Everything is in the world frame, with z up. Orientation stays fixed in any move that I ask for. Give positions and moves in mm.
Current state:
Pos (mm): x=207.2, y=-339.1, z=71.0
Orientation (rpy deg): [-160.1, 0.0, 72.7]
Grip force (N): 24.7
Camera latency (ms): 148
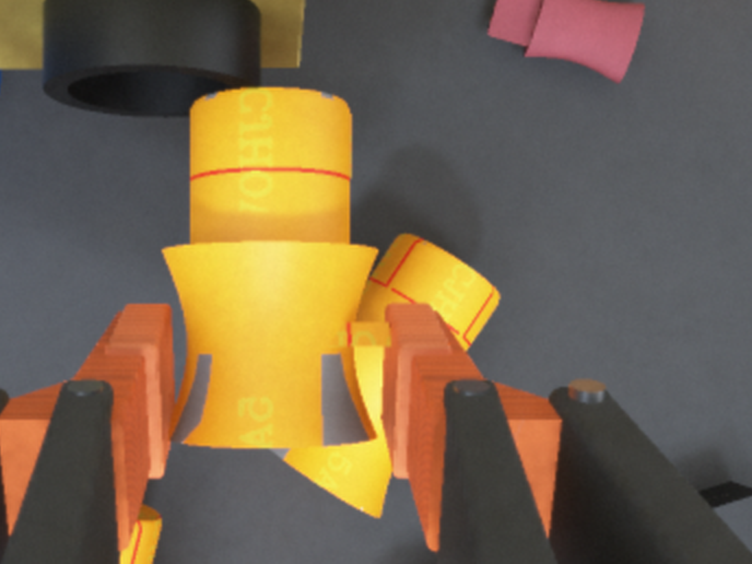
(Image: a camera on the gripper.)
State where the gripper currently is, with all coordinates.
x=207.2, y=-339.1, z=71.0
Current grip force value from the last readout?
24.7 N
